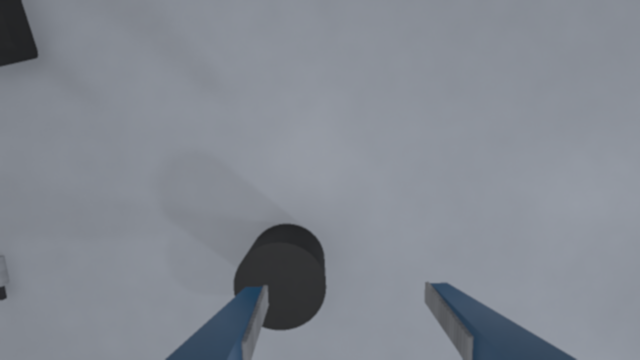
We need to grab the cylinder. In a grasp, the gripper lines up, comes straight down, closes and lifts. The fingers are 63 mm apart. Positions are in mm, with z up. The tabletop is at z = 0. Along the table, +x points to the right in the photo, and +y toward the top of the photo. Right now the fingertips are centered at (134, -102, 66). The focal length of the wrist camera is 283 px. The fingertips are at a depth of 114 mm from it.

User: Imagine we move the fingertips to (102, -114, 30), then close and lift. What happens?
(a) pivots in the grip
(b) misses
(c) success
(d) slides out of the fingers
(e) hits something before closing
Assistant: c

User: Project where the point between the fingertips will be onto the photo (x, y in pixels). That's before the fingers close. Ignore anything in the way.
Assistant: (279, 279)
